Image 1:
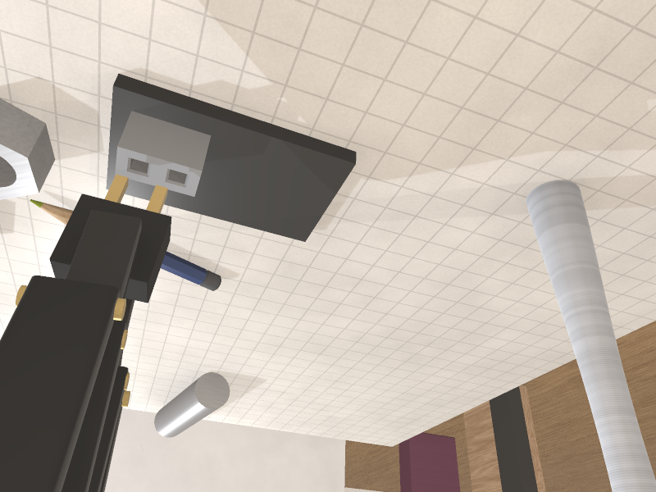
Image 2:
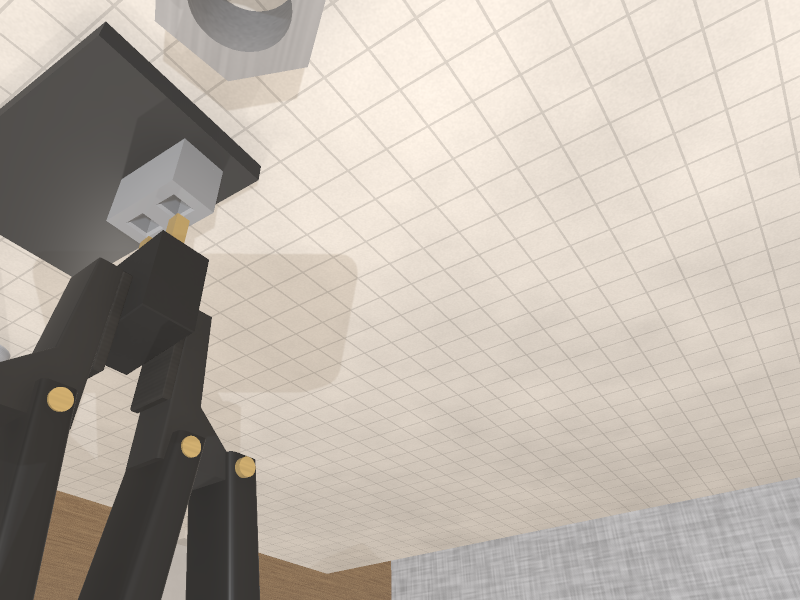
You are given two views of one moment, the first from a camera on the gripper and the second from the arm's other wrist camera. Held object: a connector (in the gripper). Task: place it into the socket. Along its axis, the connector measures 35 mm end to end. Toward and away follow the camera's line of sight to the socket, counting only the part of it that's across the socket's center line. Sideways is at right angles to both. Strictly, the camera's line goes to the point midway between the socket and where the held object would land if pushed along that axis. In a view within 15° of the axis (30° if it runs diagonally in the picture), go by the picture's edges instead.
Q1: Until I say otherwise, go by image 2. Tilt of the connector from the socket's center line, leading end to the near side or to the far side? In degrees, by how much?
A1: far side, 3.7°

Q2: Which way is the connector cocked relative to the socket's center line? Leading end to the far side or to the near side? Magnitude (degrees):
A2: far side, 3.7°

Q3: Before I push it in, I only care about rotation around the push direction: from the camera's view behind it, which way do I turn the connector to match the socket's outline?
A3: Clockwise

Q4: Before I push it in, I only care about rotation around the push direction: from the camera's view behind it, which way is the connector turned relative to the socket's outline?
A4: Counterclockwise

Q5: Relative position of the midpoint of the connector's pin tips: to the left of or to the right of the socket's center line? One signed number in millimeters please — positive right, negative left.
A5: 2.2

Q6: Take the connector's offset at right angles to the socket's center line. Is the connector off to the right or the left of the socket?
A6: It's off to the right.

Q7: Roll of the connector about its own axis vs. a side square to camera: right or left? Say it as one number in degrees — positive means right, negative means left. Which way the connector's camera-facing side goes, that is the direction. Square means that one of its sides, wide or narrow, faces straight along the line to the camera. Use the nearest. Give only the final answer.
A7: 25.6

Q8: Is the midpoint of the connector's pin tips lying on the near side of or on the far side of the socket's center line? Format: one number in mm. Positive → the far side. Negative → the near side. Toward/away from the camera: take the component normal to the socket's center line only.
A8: -2.6
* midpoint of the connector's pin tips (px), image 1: (142, 184)
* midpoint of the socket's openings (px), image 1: (158, 173)
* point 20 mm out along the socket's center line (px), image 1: (142, 222)
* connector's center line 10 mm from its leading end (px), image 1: (131, 209)
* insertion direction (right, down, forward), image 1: [0.04, -0.82, 0.57]
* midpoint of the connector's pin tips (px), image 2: (164, 231)
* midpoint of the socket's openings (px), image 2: (159, 216)
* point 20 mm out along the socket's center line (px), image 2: (142, 274)
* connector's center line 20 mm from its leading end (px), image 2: (148, 290)
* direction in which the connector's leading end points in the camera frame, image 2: [-0.05, -0.76, 0.65]
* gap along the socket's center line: 6.8 mm
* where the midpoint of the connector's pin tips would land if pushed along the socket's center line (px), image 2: (170, 213)
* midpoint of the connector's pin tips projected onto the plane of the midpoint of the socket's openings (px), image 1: (147, 168)

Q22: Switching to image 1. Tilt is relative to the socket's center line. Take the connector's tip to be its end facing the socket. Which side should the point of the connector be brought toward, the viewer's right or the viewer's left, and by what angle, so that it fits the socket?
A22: The viewer's left, 3.1°

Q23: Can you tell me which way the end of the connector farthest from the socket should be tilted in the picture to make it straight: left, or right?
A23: Right

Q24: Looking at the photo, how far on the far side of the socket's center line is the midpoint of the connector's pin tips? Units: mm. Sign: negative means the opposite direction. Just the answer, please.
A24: -0.3

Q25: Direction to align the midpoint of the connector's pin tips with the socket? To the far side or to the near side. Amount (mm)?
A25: far side, 0.3 mm
